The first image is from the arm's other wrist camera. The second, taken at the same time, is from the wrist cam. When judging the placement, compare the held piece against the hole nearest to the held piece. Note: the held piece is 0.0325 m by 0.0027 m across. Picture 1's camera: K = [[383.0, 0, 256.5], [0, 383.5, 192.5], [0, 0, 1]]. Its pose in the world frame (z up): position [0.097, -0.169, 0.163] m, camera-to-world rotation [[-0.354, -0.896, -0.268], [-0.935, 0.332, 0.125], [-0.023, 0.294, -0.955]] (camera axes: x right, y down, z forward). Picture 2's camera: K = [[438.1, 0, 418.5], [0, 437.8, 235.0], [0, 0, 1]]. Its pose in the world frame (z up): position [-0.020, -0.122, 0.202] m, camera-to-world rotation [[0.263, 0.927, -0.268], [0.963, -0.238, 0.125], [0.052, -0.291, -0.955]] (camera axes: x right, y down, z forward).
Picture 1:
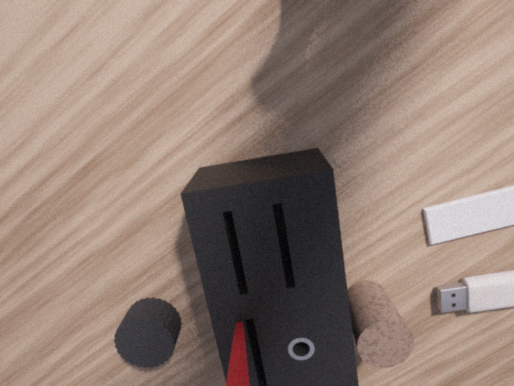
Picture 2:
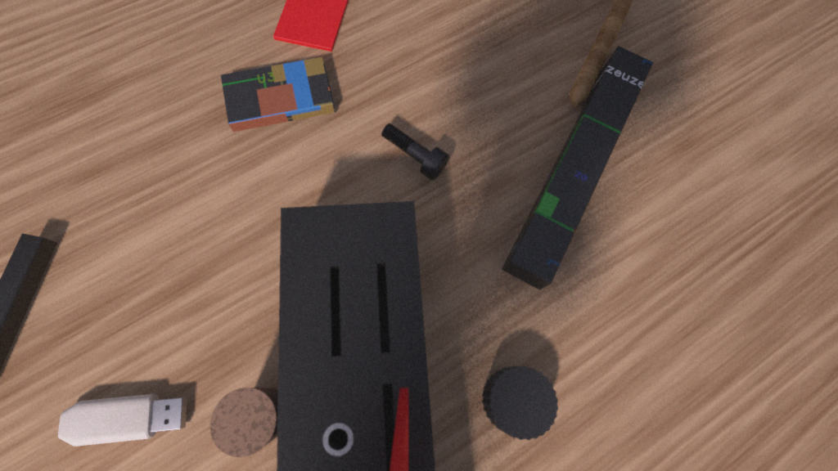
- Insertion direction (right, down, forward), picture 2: [-0.05, 0.29, 0.96]
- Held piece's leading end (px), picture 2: [404, 436]
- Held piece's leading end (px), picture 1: [243, 364]
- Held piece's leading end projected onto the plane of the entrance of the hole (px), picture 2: [403, 434]
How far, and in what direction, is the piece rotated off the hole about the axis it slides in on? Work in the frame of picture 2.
4 degrees clockwise
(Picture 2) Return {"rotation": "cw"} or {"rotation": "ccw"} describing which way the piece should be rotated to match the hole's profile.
{"rotation": "ccw"}
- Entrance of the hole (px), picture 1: [256, 354]
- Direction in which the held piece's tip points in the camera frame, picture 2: [0.00, 0.00, 1.00]
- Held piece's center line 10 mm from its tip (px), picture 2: [403, 451]
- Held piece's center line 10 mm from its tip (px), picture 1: [242, 377]
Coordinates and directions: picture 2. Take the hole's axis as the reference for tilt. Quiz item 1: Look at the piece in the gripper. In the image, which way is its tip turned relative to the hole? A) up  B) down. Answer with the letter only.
A
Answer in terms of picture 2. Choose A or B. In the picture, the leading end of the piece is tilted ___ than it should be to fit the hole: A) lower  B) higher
B
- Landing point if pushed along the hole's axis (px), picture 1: [244, 355]
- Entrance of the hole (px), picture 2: [389, 434]
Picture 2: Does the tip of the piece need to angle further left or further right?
Further left
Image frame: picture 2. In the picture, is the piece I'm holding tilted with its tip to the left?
No
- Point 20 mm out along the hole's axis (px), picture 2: [389, 444]
